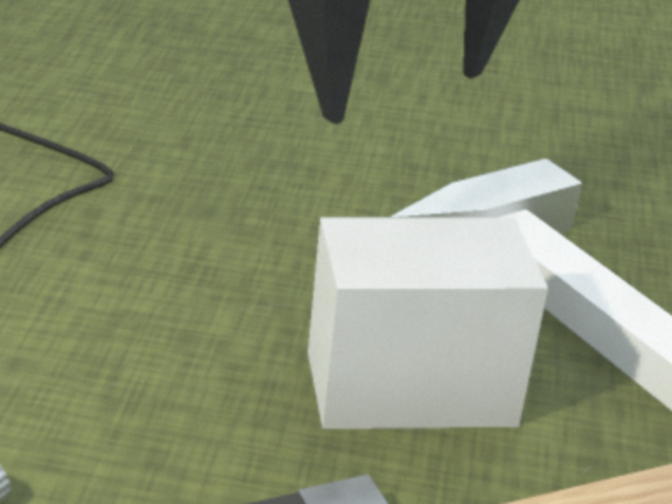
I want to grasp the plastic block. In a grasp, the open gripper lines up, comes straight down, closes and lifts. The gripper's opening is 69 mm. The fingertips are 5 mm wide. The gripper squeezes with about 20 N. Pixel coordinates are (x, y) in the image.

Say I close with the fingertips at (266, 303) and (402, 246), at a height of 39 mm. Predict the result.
It slips out as the fingers close.
